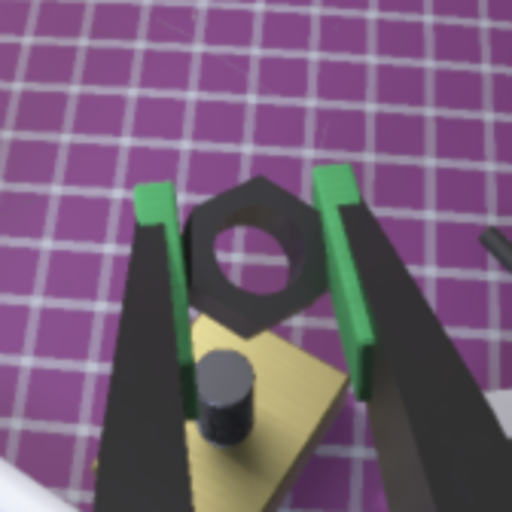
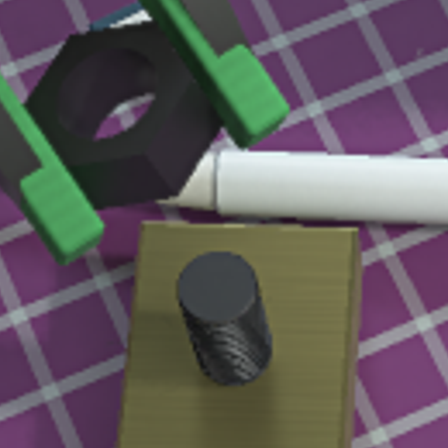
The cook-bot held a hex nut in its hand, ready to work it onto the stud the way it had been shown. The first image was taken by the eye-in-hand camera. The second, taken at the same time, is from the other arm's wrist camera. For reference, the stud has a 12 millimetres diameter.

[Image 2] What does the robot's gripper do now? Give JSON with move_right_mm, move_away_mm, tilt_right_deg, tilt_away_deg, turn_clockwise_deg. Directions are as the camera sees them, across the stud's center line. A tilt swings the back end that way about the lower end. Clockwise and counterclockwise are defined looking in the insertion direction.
{"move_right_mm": 4.0, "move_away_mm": 0.0, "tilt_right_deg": 13, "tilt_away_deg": -9, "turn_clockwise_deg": 0}
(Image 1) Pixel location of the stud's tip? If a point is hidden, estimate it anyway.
x=223, y=376
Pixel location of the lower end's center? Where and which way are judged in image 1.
x=246, y=268
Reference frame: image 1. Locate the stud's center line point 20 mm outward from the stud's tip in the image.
x=221, y=332
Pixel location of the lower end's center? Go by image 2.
x=141, y=138
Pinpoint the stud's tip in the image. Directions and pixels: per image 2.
x=216, y=286
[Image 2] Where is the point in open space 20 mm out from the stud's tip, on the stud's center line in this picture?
x=199, y=222
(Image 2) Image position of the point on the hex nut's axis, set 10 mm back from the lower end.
x=106, y=93
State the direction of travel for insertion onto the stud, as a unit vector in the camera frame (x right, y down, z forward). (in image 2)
[0.00, 0.40, 0.92]
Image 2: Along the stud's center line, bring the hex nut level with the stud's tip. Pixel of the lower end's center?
x=189, y=294
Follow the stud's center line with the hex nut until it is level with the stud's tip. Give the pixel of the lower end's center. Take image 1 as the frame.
x=244, y=380
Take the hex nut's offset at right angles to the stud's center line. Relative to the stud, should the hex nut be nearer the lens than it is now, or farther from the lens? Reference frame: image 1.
Farther
